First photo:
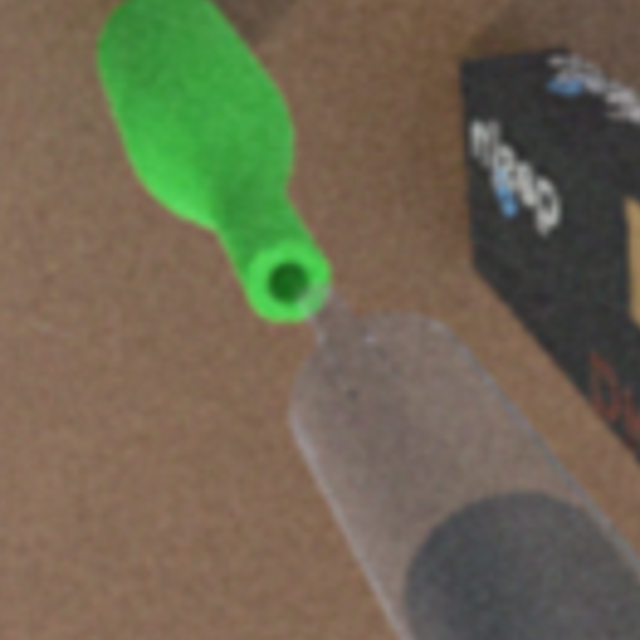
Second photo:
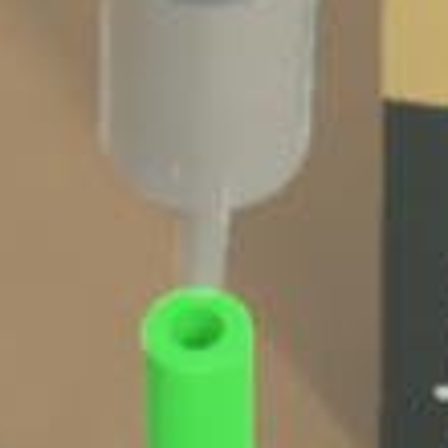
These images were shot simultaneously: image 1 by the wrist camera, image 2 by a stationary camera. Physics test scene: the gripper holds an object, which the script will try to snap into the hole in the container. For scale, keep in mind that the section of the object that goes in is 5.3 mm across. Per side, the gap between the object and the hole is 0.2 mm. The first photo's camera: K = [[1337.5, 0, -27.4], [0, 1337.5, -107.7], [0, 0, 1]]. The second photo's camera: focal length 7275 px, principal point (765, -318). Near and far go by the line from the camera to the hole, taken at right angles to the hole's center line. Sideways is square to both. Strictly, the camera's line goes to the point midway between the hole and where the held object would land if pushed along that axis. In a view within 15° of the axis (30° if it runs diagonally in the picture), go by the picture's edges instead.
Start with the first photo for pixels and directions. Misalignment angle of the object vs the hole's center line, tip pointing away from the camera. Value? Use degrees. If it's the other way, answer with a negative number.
-2
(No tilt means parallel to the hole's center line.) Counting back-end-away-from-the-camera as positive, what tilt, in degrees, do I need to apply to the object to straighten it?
-2 degrees
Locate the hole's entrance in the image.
(288, 283)
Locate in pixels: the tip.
(318, 300)
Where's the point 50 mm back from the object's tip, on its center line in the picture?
(526, 615)
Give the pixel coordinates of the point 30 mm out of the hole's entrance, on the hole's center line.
(367, 428)
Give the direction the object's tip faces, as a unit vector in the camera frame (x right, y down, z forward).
[-0.07, -0.19, 0.98]
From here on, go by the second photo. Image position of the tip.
(200, 279)
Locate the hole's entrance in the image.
(196, 327)
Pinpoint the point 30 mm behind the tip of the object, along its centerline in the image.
(206, 63)
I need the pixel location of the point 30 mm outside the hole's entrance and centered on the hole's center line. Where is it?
(192, 126)
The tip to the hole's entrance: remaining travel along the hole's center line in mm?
4.8 mm
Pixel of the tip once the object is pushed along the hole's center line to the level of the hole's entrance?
(200, 310)
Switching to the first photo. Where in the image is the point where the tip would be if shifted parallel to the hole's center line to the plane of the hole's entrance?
(307, 280)
